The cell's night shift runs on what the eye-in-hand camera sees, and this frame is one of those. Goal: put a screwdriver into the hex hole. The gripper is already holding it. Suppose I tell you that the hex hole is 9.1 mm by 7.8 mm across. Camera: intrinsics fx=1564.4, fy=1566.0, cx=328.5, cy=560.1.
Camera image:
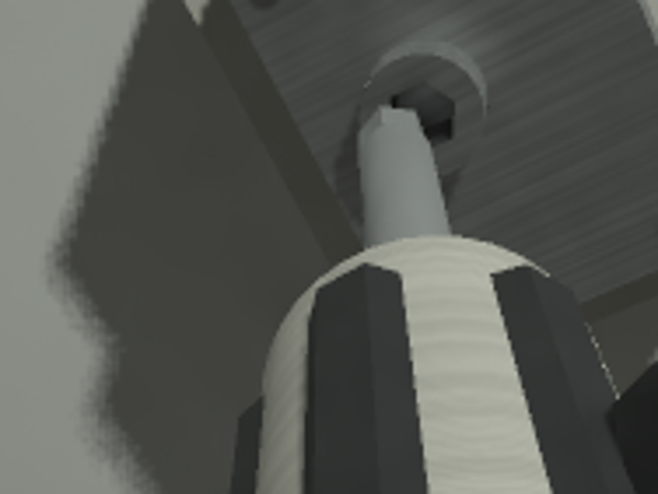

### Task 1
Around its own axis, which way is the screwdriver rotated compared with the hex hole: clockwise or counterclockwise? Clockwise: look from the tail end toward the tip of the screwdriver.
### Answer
counterclockwise
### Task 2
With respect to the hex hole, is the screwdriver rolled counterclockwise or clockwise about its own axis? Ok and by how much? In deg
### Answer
23.9° counterclockwise
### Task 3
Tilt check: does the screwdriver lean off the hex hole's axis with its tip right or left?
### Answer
left
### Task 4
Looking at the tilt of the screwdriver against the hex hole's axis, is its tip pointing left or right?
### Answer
left
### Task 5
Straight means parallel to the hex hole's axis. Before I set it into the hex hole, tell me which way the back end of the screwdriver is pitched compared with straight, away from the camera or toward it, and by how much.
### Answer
Toward the camera by 5.5°
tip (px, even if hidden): (392, 137)
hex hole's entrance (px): (421, 118)
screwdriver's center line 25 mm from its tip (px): (401, 197)
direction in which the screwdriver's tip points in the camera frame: [0.00, -0.48, 0.88]
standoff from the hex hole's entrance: 9.2 mm
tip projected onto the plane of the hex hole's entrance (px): (399, 114)
